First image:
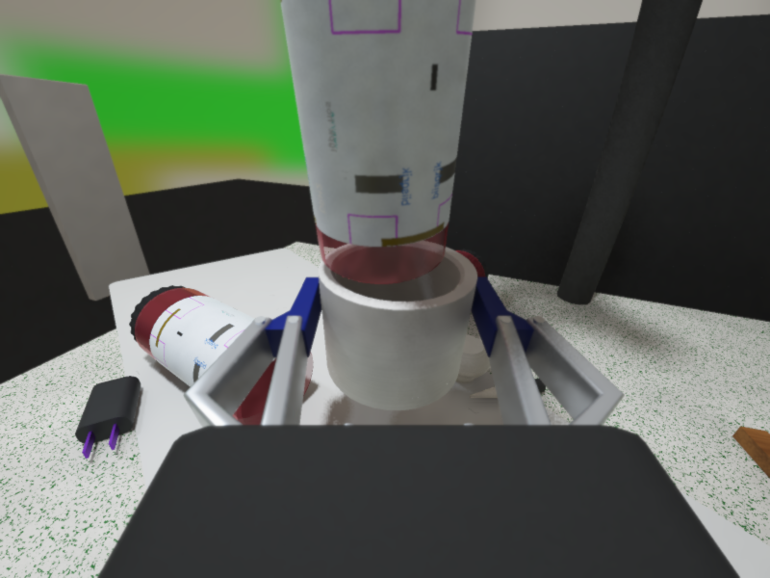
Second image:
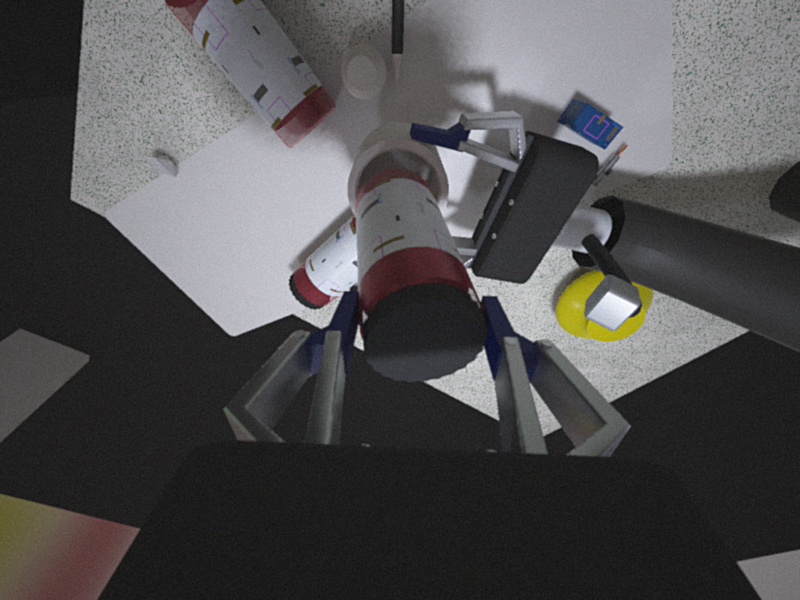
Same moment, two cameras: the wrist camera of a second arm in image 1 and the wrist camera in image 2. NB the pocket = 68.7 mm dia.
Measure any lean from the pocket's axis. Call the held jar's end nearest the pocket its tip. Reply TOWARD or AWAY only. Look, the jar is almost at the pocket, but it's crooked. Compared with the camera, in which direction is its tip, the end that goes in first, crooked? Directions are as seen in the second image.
TOWARD
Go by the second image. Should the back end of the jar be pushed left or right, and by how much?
Left, 6.2°
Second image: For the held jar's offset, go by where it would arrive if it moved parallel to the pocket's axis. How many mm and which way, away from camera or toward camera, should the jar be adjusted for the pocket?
7.9 mm toward the camera.
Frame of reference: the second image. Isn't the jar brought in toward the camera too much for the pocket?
No
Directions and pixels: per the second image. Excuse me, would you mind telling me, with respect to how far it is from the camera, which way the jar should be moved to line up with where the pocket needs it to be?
Nearer the camera
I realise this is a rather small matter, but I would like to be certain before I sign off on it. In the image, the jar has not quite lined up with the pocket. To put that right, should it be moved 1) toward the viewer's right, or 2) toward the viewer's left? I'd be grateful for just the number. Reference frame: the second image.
1
